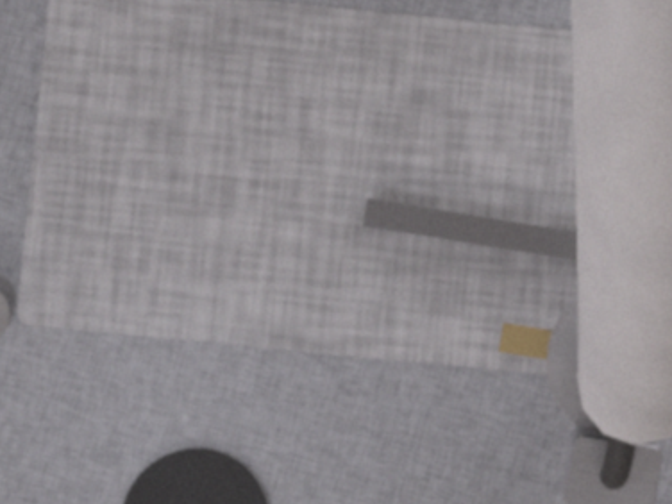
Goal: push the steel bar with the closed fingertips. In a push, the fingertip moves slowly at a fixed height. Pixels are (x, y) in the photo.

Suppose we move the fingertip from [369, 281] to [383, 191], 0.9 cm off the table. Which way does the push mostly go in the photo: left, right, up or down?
up

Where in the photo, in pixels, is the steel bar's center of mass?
[514, 236]

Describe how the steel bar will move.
It slides, and turns clockwise by about 15° (seen from above).
